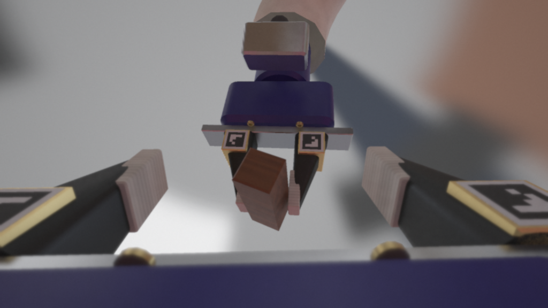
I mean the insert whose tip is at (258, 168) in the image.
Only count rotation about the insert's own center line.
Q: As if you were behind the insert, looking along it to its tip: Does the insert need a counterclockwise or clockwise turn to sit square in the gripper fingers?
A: Clockwise
